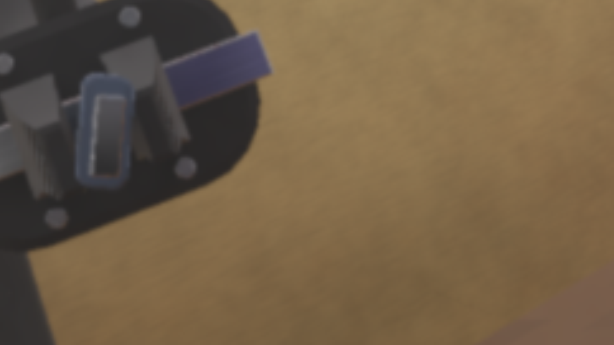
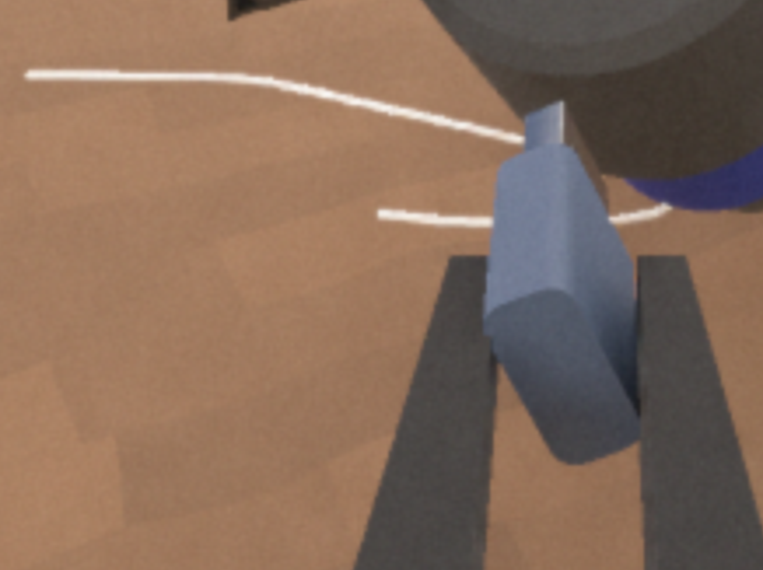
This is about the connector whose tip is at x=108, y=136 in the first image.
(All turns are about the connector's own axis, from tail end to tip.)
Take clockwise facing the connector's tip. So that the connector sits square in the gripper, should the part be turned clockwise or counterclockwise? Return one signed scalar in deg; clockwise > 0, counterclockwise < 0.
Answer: -25
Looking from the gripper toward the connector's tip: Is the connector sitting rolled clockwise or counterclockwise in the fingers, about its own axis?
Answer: Counterclockwise
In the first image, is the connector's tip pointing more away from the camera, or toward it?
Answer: Toward
